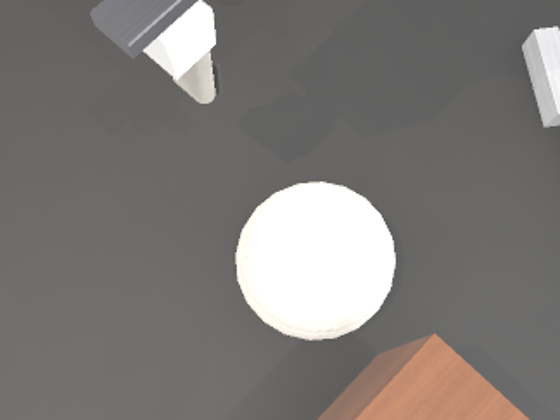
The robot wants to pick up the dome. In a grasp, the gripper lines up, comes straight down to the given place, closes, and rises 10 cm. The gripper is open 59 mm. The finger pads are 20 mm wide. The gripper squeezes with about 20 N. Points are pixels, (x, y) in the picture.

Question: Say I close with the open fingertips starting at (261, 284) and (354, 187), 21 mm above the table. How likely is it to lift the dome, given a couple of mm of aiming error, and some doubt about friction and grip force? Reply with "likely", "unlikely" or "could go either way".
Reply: unlikely
